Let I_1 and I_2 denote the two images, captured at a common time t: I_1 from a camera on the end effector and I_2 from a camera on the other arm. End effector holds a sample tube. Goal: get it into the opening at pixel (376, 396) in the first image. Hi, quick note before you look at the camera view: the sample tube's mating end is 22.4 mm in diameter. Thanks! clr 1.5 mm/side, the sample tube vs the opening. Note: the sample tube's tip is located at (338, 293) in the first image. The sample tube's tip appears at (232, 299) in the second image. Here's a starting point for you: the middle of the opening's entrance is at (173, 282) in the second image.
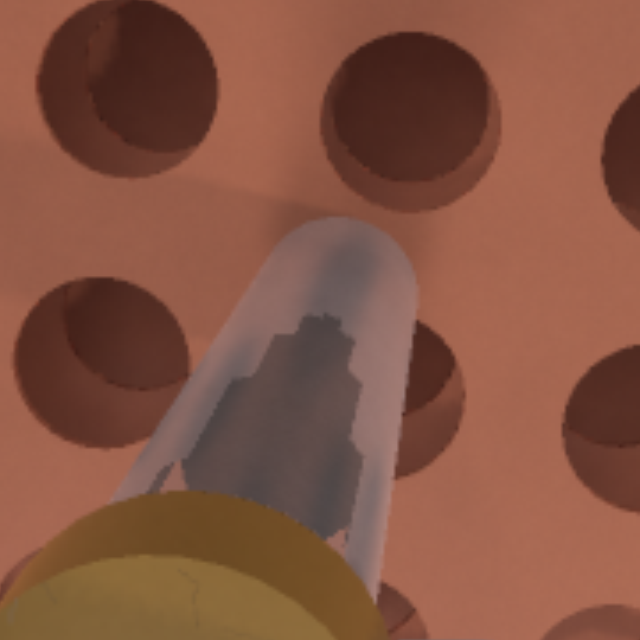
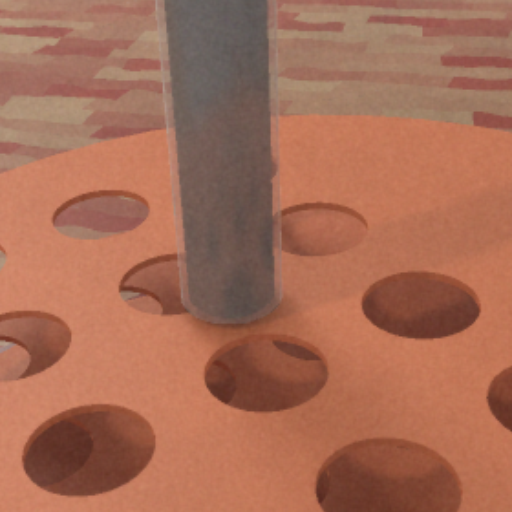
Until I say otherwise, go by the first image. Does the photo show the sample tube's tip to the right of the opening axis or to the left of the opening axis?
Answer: Left

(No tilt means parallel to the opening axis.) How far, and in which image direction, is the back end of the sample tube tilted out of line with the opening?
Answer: 2° to the left

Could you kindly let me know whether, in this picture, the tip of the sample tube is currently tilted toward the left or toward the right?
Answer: The tip is tilted toward the right.

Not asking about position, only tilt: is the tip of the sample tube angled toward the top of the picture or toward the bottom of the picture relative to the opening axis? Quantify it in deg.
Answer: 1° up

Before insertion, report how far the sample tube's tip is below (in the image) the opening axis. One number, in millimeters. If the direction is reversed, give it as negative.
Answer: -15.2

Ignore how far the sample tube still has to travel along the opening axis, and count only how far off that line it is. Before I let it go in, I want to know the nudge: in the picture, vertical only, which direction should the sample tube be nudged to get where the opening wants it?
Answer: Down
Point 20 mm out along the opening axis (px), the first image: (373, 438)
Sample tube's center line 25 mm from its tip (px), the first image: (322, 337)
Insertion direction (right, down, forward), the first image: [0.00, -0.16, 0.99]
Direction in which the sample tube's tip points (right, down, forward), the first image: [0.04, -0.17, 0.98]
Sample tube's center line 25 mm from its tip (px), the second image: (226, 198)
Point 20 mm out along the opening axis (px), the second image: (164, 206)
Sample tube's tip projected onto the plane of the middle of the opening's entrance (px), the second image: (232, 301)
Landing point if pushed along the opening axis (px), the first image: (339, 292)
